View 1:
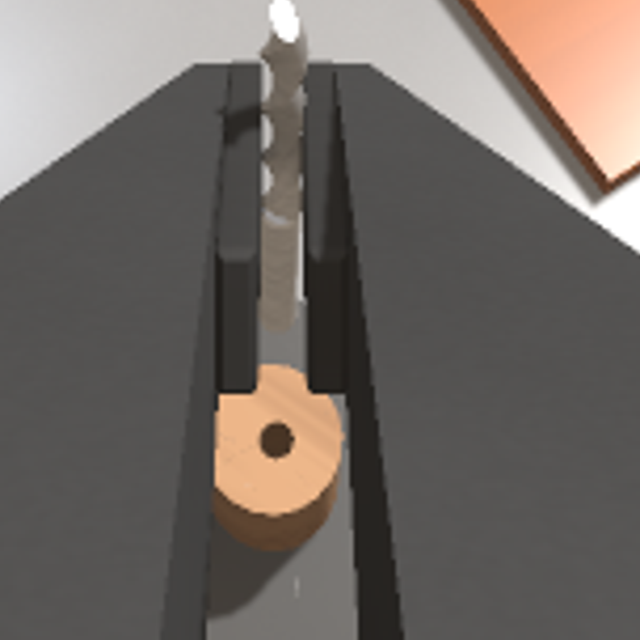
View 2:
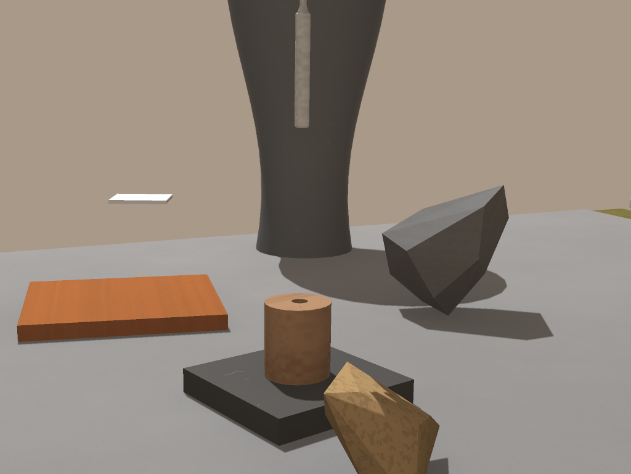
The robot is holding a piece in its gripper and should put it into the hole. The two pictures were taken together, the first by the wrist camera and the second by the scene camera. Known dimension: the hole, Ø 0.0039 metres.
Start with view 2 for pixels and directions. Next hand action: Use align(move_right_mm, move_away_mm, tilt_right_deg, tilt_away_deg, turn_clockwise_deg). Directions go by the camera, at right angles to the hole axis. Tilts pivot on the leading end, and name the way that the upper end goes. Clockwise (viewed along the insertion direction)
align(-0.1, -0.2, 0, -1, 0)
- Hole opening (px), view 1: [276, 440]
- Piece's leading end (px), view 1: [277, 316]
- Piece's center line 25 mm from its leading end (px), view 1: [280, 209]
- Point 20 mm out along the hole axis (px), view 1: [275, 385]
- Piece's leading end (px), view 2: [301, 127]
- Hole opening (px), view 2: [299, 301]
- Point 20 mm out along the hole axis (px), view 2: [300, 217]
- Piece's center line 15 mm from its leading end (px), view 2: [302, 60]
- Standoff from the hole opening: 41 mm
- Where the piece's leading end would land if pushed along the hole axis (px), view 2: [300, 300]
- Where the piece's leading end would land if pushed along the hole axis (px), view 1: [278, 440]
